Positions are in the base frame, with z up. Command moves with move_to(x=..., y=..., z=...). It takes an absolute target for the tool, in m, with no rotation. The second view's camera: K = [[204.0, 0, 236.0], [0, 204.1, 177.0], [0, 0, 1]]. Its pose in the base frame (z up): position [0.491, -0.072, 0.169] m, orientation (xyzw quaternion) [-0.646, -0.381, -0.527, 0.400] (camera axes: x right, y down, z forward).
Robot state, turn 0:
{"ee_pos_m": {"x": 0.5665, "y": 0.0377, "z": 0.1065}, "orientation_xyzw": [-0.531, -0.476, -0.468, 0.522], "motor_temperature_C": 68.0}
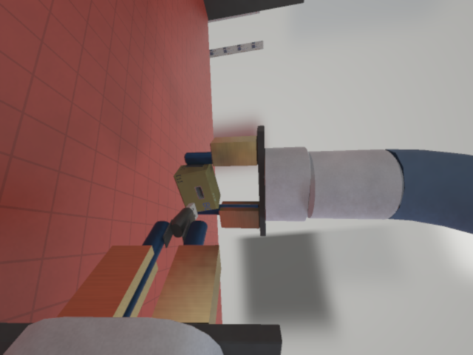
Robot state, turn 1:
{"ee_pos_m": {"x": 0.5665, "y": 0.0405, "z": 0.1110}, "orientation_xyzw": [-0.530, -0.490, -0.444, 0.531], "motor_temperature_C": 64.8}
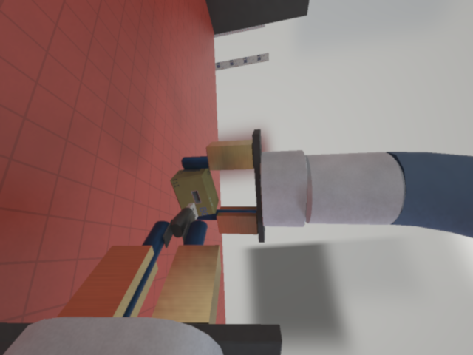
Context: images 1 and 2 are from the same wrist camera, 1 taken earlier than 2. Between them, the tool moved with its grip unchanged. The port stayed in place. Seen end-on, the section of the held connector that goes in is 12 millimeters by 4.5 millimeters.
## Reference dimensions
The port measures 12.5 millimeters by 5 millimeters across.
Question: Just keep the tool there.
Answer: move_to(x=0.5665, y=0.0405, z=0.1110)
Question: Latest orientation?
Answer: [-0.530, -0.490, -0.444, 0.531]
